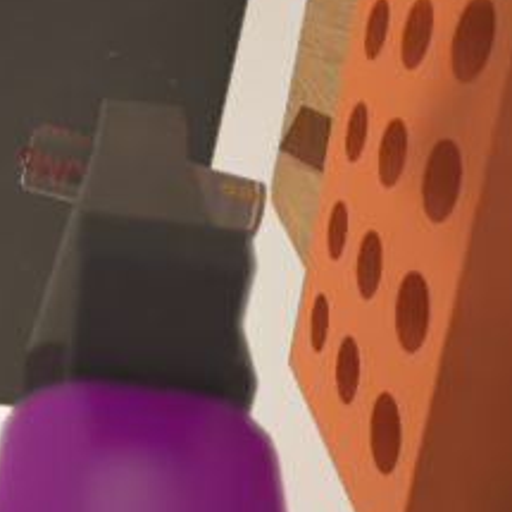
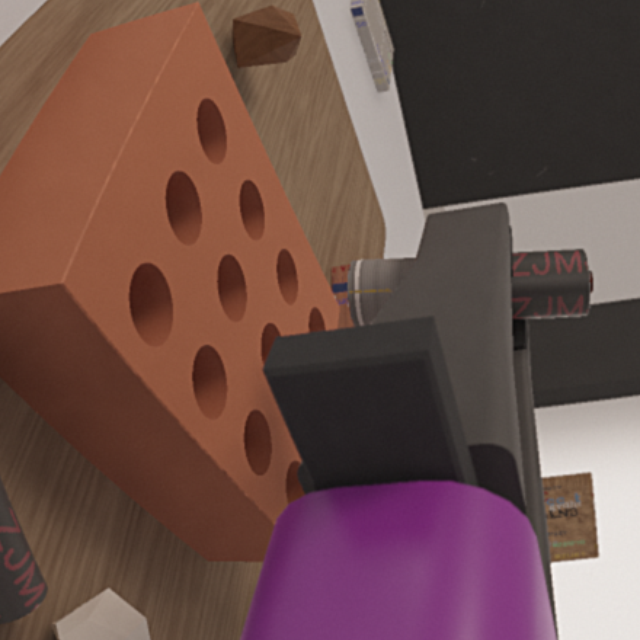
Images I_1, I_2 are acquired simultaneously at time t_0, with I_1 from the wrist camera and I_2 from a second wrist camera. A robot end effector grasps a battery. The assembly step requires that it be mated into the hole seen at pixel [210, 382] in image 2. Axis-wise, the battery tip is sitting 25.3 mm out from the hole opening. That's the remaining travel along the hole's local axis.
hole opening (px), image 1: (411, 311)
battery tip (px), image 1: (256, 214)
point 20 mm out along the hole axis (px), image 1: (302, 297)
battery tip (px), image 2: (353, 293)
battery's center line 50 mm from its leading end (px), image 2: (586, 282)
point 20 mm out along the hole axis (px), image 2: (303, 373)
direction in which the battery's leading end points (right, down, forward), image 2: [-1.00, 0.05, 0.07]
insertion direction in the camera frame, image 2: [-0.98, 0.13, 0.17]
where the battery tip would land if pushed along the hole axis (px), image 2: (246, 307)
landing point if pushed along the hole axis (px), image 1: (374, 229)

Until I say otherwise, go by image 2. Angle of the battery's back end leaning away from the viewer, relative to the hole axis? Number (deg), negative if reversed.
6

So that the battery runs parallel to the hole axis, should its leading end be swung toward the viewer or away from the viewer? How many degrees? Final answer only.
away, 6°

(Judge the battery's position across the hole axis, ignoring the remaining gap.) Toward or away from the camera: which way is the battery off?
Away from the camera

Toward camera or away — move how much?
21.8 mm toward the camera.

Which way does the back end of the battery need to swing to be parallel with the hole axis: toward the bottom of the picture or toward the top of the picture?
up

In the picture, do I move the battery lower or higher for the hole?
Move it lower in the picture.

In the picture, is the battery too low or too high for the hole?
It's too high in the picture.

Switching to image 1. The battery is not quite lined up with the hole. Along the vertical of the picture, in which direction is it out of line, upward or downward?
Upward

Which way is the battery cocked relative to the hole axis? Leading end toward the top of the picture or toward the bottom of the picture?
down
